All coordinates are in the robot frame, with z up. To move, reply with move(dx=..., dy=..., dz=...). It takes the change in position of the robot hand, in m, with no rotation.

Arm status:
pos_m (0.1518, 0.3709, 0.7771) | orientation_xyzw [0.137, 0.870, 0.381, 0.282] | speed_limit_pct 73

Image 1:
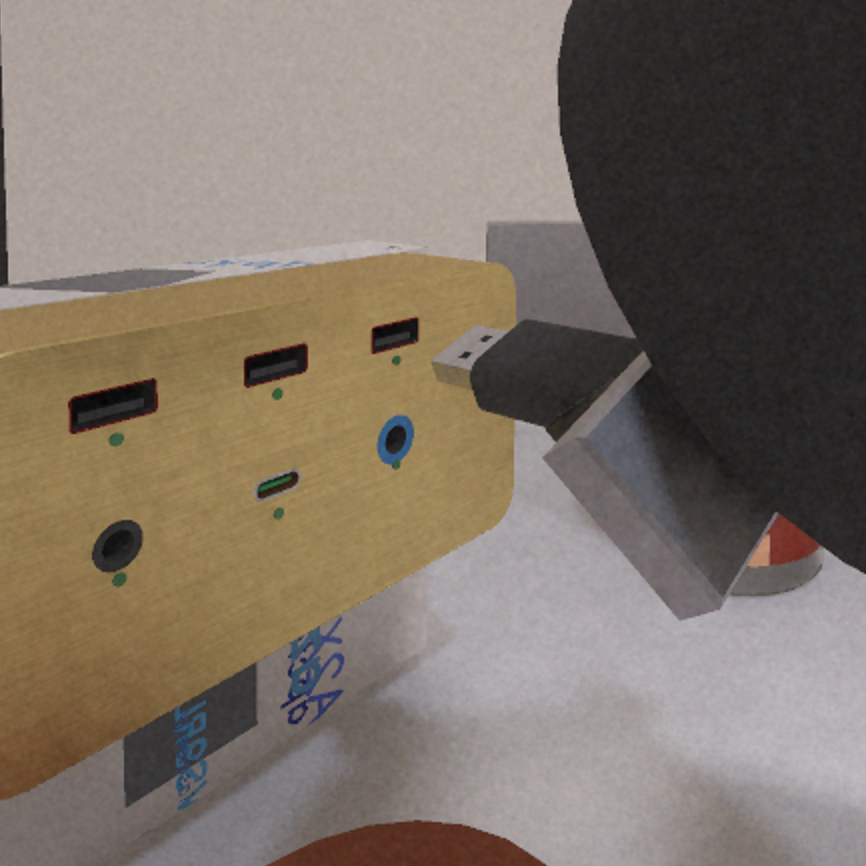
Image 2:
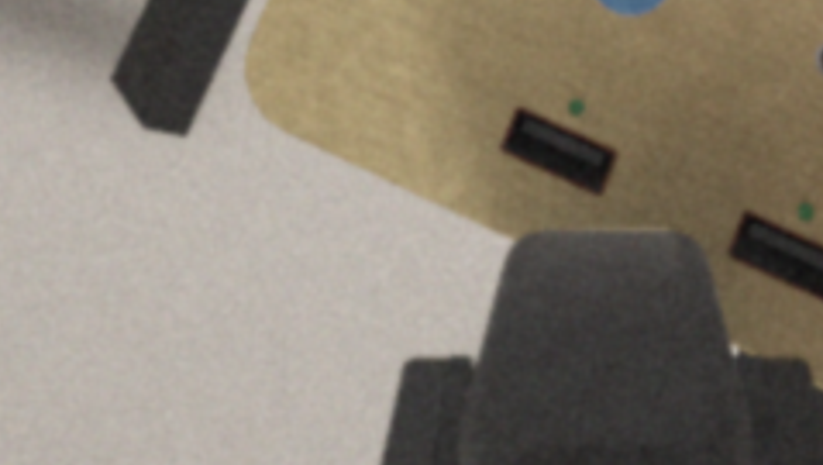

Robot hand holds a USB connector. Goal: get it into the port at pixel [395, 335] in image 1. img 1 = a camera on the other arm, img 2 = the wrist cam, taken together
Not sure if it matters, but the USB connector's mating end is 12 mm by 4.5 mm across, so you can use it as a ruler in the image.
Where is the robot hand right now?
(0.1518, 0.3709, 0.7771)

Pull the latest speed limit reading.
73%

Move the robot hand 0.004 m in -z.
move(dx=0.0000, dy=0.0000, dz=-0.0040)
